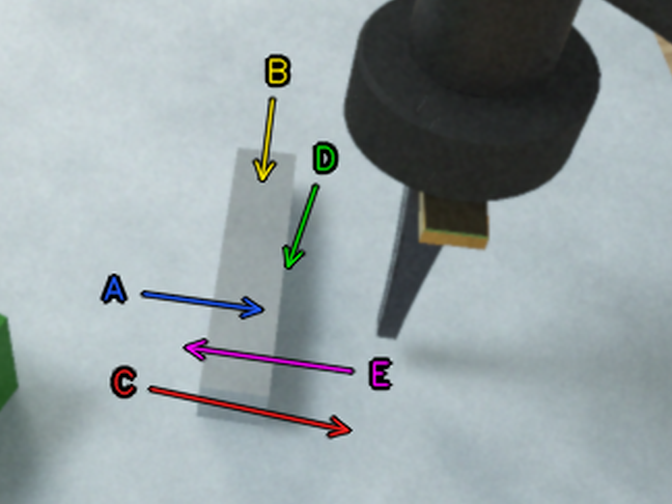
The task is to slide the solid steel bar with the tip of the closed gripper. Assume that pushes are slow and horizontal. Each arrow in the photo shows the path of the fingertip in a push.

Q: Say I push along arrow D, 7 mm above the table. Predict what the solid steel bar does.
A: It slides along with almost no turn.
